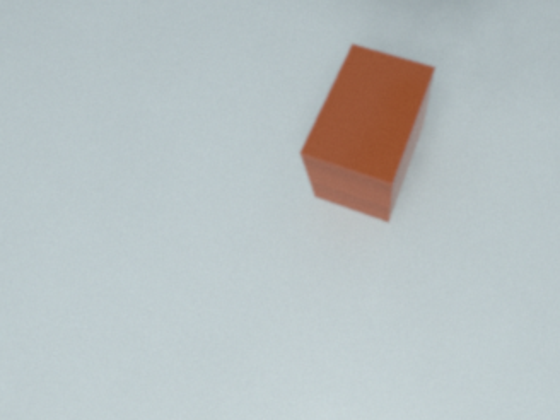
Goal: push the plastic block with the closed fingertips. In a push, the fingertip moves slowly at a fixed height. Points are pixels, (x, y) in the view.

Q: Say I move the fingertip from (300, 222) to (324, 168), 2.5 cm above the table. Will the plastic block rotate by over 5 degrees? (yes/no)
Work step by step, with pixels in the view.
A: In the view, it goes mostly up.
The center of mass is at (371, 136).
The push's line passes left of the center of mass.
Pushing up, left of the center of mass, turns it clockwise.
Answer: yes
